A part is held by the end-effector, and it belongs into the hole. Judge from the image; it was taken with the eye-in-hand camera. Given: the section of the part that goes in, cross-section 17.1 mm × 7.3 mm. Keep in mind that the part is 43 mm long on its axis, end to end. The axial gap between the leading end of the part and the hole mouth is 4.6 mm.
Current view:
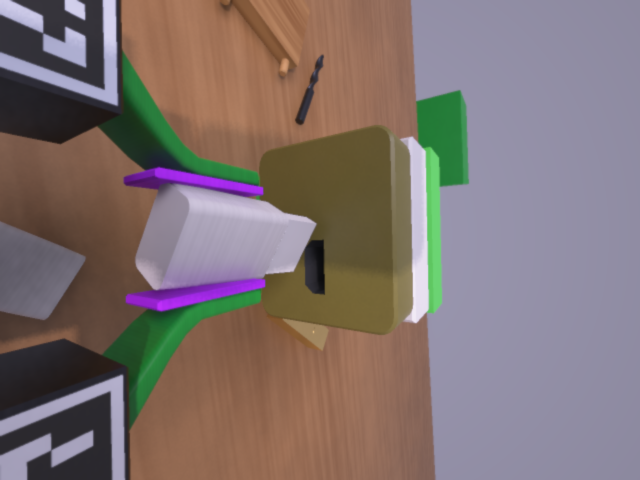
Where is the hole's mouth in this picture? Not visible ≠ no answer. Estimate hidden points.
(314, 266)
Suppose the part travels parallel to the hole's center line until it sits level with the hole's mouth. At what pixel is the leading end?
(305, 241)
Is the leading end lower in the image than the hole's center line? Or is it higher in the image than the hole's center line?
Higher
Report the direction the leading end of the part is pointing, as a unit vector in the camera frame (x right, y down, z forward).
[0.53, 0.05, 0.85]
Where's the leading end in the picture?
(297, 242)
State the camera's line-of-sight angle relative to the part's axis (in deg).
37
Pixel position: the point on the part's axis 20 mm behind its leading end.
(250, 239)
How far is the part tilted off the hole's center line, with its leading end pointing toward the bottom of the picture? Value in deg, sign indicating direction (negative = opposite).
3
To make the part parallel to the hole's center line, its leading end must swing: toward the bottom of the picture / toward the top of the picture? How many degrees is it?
3° up
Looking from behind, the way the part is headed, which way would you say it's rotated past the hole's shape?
Clockwise.
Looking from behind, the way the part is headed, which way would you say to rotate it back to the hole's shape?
Counterclockwise.
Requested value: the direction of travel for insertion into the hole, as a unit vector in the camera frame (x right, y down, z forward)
[0.53, -0.01, 0.85]
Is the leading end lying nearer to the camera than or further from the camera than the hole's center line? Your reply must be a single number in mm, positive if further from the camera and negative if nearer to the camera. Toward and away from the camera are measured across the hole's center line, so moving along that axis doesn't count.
2.5
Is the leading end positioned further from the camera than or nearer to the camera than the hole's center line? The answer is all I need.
Further
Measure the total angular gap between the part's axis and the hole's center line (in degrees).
3
